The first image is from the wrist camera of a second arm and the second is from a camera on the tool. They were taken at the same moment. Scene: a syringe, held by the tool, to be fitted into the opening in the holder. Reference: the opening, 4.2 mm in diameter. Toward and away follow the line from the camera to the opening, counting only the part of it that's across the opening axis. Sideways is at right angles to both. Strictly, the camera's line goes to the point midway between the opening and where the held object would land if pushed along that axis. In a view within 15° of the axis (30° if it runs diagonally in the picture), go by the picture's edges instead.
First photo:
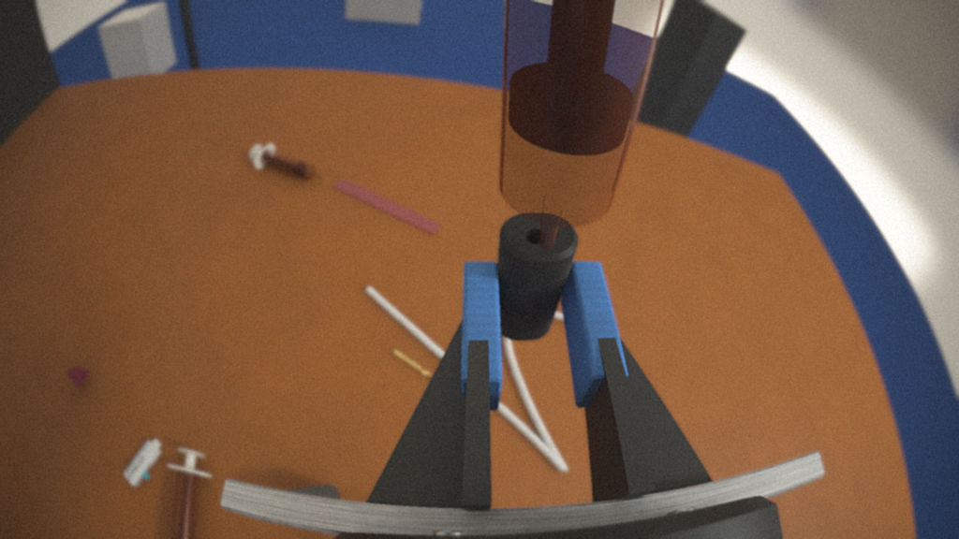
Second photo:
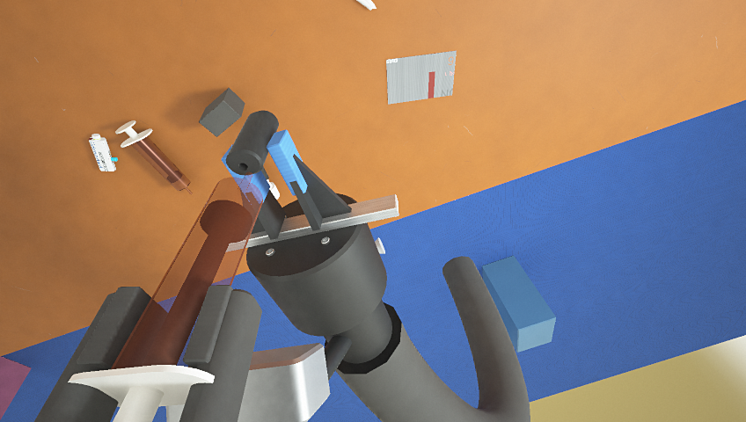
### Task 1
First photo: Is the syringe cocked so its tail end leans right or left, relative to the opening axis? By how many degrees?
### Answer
Left, 0.8°
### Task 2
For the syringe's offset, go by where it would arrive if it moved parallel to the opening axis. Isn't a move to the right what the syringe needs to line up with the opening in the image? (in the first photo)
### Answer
No
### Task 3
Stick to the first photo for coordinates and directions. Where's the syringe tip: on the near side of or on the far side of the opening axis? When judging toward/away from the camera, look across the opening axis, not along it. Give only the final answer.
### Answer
Near side
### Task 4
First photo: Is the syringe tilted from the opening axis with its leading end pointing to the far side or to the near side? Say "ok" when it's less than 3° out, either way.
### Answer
ok
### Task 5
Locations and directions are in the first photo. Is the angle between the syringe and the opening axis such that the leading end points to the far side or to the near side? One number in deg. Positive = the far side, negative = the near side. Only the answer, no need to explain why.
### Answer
-1.4
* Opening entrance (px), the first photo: (535, 236)
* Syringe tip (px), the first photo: (546, 244)
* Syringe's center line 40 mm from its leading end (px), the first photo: (578, 47)
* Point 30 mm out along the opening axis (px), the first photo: (556, 109)
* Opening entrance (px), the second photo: (243, 166)
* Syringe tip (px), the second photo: (249, 174)
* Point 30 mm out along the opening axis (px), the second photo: (222, 213)
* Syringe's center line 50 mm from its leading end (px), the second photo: (208, 260)
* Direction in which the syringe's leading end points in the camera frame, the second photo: [0.00, -0.68, 0.73]
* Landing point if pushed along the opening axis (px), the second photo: (250, 171)
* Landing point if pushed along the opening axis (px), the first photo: (544, 249)
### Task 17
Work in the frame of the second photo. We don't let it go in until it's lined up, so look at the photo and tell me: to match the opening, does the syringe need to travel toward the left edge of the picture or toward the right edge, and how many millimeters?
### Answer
Toward the left edge, 3.6 mm
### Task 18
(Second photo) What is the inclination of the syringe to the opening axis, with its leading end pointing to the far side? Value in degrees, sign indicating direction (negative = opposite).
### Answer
0.7
